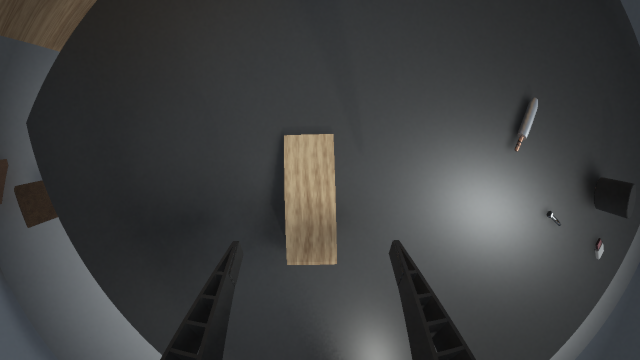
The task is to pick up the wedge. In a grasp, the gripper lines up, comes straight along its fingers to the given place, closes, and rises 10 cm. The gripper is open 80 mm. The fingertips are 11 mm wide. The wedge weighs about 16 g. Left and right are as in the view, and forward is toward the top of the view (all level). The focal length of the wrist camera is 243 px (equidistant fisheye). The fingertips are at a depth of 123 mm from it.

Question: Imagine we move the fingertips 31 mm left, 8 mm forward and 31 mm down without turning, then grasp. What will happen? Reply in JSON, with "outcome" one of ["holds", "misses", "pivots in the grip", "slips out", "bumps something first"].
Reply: {"outcome": "bumps something first"}

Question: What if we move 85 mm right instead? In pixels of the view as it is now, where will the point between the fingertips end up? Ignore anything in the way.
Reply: (459, 240)

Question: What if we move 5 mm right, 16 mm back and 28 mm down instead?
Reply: (323, 253)
